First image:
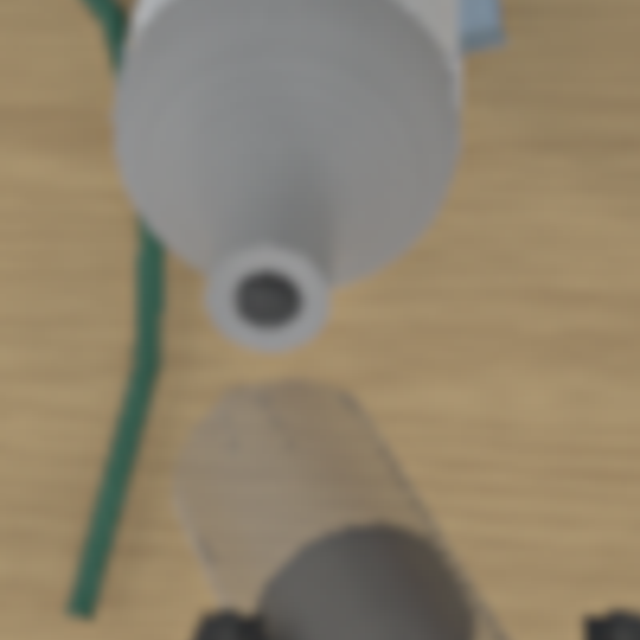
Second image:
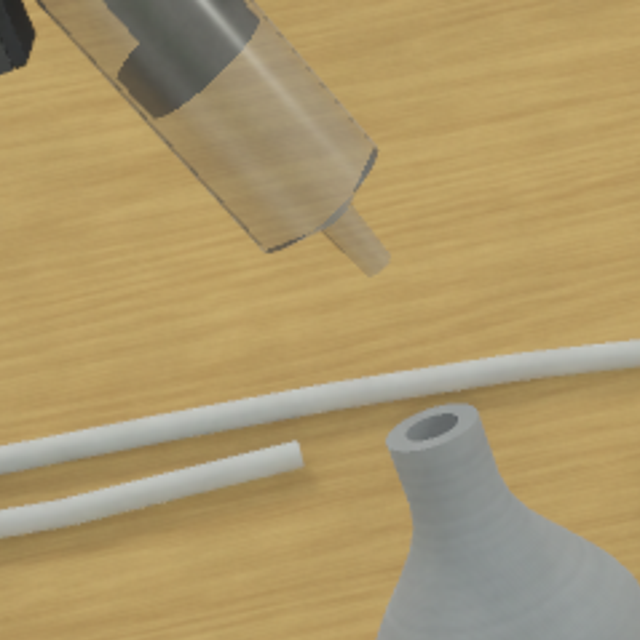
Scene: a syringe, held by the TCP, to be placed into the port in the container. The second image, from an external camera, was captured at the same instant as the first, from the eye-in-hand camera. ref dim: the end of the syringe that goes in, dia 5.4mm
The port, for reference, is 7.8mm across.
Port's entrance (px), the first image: (268, 300)
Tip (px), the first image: (239, 402)
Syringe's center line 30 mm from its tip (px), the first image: (339, 585)
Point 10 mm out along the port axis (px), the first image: (262, 352)
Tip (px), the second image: (379, 266)
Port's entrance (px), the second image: (431, 427)
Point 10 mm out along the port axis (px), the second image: (408, 363)
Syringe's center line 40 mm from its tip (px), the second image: (167, 25)
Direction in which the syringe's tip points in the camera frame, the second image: [0.60, 0.61, 0.51]
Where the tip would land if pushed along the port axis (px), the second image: (441, 438)
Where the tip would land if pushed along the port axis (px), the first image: (257, 262)
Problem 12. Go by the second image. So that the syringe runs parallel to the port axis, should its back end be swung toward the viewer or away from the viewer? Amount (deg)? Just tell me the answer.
Away, 1 deg
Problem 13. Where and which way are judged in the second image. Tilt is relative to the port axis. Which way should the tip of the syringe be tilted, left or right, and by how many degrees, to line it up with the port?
Left, 21 degrees
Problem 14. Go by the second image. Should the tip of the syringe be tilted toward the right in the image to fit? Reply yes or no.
no
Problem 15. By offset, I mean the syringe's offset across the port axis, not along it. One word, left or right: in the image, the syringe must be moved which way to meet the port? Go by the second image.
left
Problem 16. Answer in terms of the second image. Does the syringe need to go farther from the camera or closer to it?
Farther from the camera, by 4.9 mm.
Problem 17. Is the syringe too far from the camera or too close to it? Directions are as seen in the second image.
Too close to the camera, by 4.9 mm.
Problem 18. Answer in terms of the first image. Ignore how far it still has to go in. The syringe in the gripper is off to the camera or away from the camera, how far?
To the camera, 4.7 mm.
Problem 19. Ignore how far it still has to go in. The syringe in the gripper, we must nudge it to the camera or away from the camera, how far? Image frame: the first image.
Away from the camera, 4.7 mm.
